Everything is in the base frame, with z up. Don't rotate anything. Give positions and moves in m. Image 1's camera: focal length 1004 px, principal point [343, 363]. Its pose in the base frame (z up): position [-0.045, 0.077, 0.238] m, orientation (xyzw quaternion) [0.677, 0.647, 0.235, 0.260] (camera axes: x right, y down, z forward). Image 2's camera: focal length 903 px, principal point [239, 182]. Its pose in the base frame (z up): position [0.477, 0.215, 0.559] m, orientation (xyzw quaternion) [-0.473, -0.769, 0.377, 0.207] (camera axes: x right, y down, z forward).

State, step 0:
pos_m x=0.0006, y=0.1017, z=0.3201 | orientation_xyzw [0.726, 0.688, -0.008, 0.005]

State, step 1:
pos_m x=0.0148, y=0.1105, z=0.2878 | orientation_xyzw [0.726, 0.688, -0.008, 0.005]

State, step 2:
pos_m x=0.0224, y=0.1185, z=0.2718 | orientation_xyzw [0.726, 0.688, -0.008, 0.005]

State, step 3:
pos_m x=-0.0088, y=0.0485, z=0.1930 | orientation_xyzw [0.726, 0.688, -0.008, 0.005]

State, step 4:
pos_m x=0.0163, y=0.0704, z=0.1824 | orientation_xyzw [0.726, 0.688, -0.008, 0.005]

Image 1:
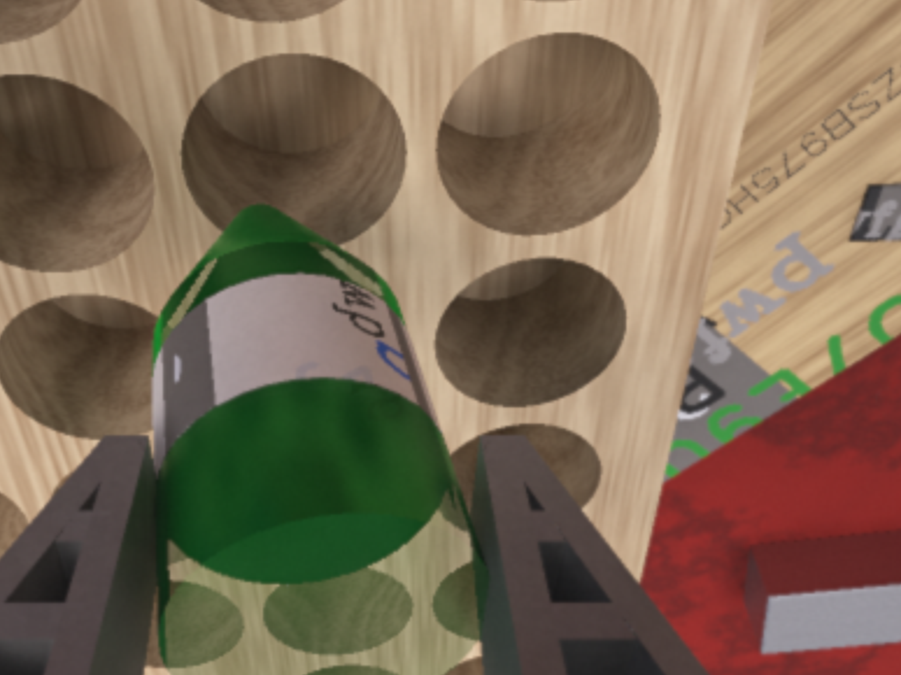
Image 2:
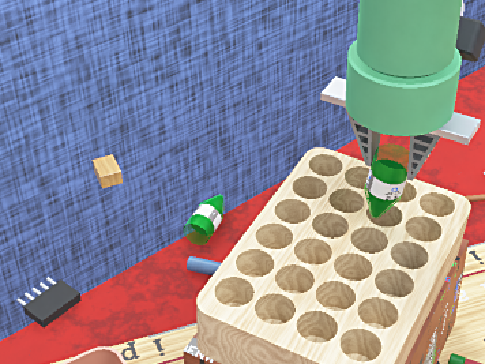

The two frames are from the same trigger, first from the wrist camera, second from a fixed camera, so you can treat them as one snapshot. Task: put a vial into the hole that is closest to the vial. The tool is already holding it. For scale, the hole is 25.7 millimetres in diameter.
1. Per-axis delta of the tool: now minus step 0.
x=0.0157, y=-0.0313, z=-0.1377
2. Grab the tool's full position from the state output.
x=0.0163, y=0.0704, z=0.1824
